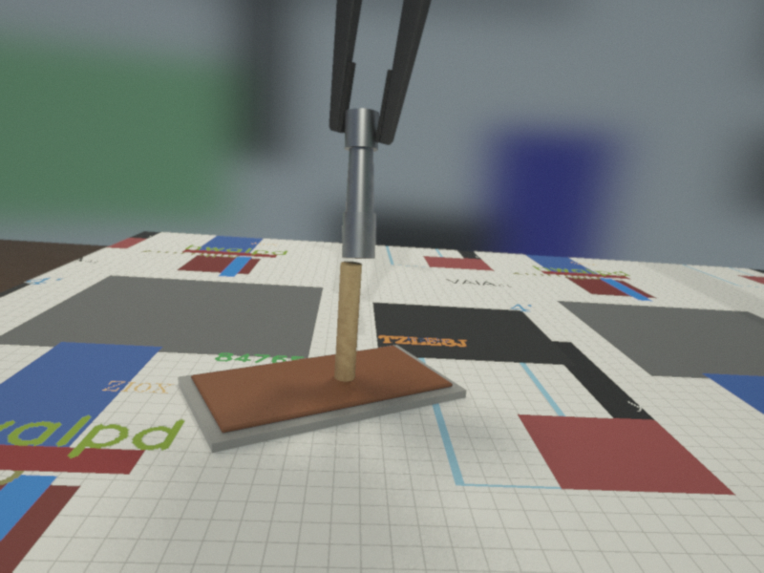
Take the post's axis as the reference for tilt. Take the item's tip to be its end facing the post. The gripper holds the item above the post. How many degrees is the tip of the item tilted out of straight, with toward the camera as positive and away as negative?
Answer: +11°
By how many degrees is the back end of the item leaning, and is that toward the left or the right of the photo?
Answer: 2°, toward the left.
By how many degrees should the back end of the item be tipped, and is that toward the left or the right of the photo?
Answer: 2°, toward the right.
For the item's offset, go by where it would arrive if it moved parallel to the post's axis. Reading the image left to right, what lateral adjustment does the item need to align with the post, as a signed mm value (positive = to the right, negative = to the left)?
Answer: -3 mm
